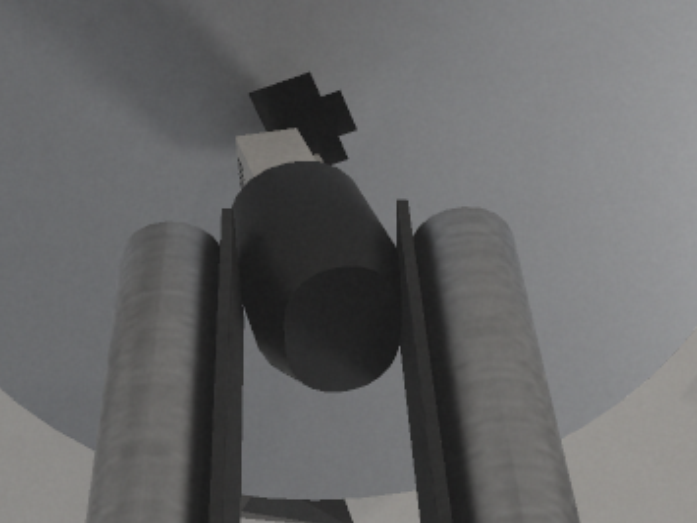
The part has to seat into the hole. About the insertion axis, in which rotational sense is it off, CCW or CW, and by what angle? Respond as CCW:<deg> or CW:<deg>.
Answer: CW:19
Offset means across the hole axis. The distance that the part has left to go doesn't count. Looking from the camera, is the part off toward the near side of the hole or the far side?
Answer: Far side
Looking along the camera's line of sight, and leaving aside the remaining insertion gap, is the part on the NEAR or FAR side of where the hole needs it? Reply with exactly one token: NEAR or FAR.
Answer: FAR
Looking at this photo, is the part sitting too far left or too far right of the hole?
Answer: It's sitting too far left.
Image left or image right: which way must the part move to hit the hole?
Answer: Image right
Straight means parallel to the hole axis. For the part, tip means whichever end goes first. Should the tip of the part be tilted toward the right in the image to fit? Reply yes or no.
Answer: yes
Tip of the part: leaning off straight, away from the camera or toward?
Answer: Away
